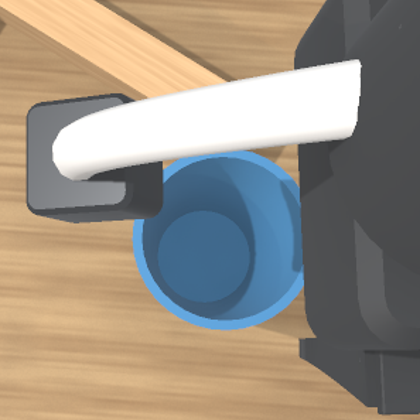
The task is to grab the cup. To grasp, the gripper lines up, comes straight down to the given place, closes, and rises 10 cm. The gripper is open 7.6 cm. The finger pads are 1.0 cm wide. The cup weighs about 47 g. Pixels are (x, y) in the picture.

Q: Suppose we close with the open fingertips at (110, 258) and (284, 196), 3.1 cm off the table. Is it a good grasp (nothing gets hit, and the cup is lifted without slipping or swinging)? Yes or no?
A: Yes
